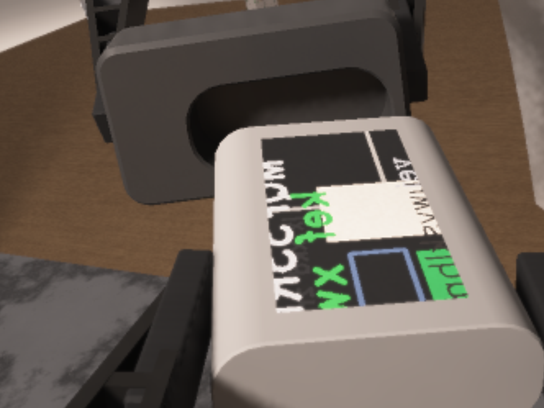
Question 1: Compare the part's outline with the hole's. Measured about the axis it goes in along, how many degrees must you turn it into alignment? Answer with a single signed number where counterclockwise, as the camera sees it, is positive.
+6 degrees
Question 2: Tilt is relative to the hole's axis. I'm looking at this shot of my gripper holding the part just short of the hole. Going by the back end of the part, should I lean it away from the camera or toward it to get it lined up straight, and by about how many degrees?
Toward the camera, 5°
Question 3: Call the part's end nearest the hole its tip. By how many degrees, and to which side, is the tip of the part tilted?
5° to the left
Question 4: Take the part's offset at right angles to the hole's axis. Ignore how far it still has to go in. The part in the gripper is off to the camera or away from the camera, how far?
To the camera, 4.4 mm.
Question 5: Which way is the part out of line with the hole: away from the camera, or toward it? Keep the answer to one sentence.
It is out of line toward the camera.
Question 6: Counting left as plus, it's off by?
-7.5 mm
